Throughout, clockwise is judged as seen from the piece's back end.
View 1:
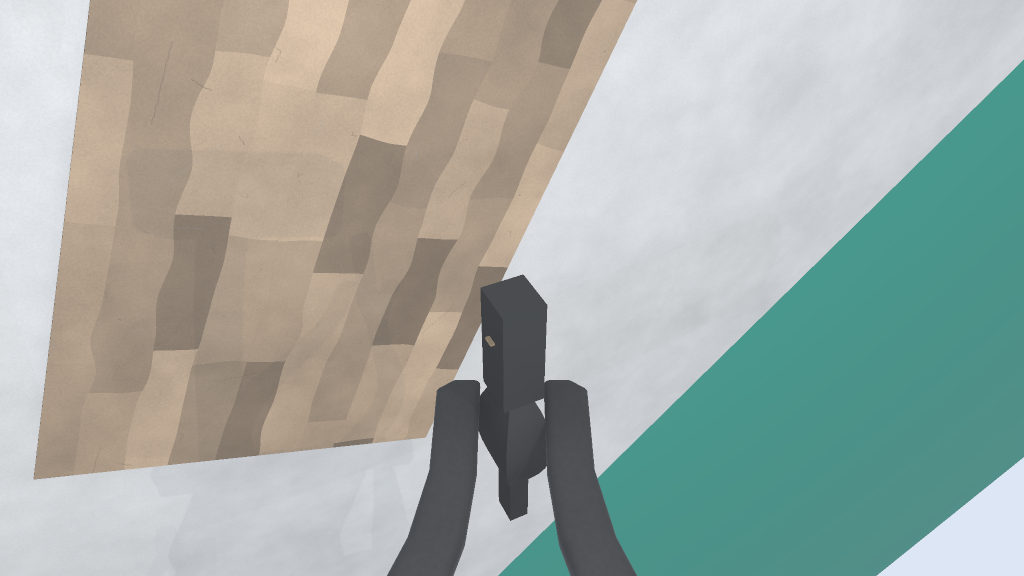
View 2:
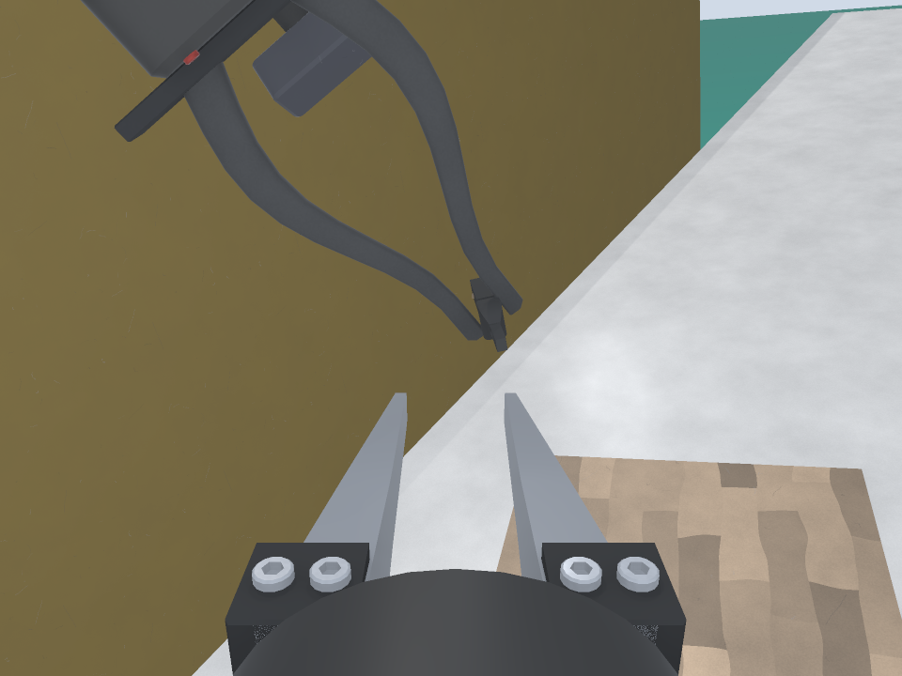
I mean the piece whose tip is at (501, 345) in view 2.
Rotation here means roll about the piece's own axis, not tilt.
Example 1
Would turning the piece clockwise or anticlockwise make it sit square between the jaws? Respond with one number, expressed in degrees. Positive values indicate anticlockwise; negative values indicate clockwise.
-26
